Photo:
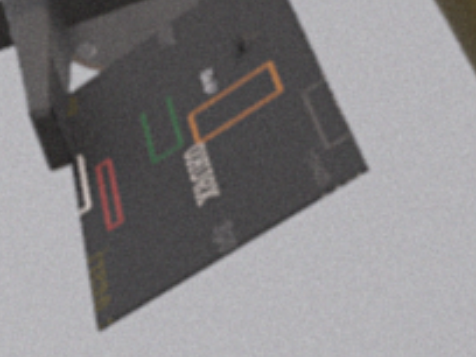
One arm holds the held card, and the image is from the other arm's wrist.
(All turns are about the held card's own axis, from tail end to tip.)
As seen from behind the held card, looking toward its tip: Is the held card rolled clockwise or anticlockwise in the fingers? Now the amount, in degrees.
Clockwise, 19°

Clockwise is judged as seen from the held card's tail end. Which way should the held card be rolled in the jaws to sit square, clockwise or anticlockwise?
Anticlockwise

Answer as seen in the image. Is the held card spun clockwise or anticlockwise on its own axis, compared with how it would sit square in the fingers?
Anticlockwise
